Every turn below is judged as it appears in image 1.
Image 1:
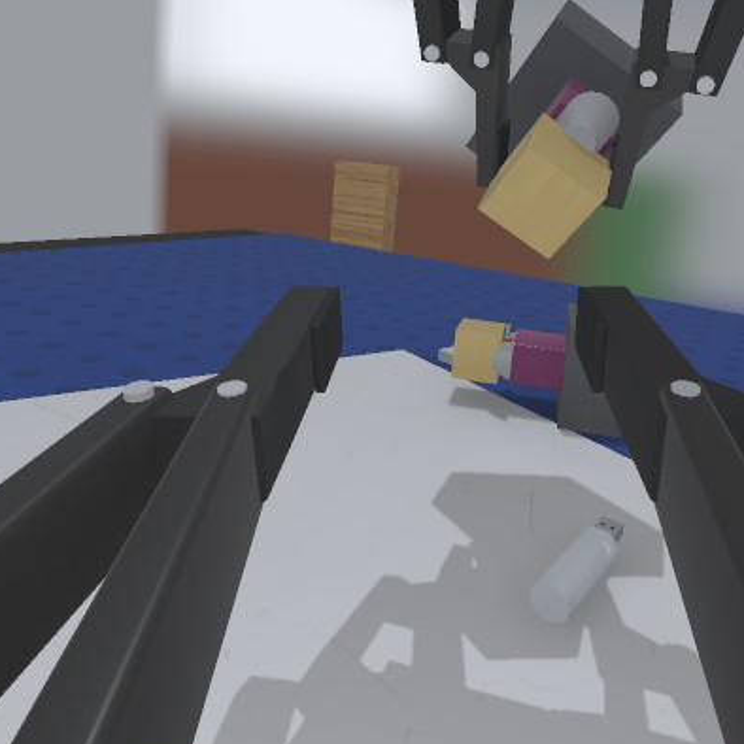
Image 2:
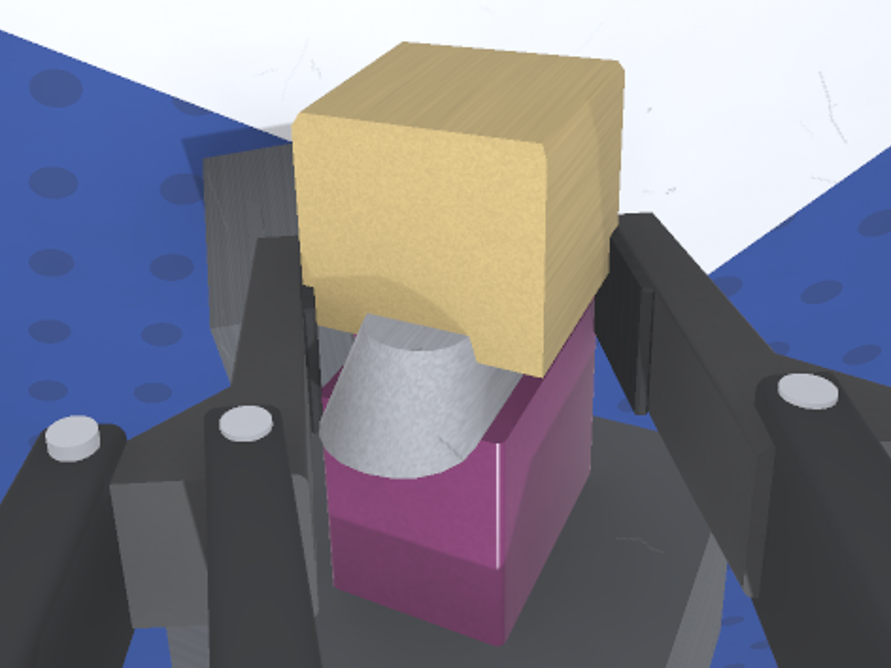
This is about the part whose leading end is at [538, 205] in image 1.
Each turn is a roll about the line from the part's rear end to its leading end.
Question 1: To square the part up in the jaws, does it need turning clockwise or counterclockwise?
Counterclockwise
